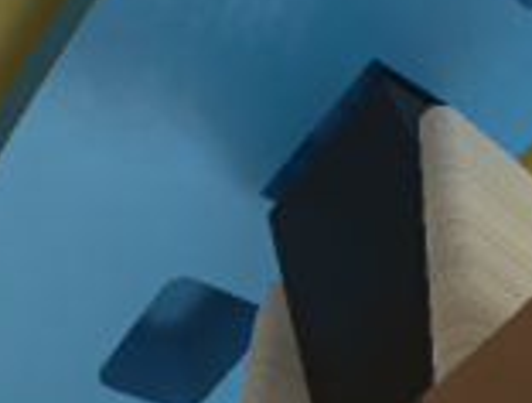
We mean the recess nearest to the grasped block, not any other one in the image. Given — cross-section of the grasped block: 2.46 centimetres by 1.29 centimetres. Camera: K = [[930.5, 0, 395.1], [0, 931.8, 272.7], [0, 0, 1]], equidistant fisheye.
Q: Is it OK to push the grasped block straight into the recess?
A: Yes. It's lined up and straight, so guide it straight in.

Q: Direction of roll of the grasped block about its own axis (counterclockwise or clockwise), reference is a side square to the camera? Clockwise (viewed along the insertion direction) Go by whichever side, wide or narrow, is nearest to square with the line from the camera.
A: Counterclockwise

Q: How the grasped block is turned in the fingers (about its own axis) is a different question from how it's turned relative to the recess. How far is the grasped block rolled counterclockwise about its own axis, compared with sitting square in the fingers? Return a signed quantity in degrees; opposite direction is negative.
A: 2

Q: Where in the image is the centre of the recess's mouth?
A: [352, 149]

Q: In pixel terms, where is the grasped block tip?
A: [359, 167]

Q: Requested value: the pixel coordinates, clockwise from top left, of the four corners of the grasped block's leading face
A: [382, 76], [455, 122], [340, 247], [266, 212]

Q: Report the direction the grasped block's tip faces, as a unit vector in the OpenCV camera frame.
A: [-0.24, -0.66, 0.71]

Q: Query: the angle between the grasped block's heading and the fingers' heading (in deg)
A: 19°

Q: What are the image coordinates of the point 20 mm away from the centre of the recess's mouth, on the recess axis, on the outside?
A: [387, 243]

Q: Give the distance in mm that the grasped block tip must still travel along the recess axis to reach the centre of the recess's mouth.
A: 4.3 mm

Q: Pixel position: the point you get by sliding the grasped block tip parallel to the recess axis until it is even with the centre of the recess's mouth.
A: [353, 149]

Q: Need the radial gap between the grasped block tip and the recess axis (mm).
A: 0.1 mm
